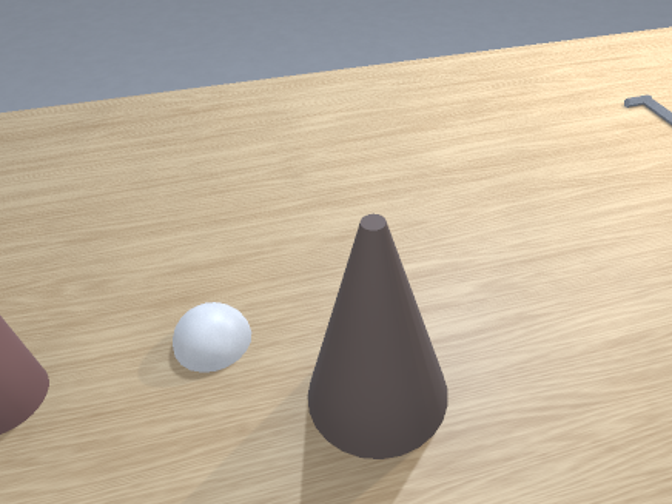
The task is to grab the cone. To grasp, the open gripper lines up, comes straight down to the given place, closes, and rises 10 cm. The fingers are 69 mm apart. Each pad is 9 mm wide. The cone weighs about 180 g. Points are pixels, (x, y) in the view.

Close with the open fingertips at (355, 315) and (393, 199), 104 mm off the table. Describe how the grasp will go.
It's held firmly, and lifts cleanly.
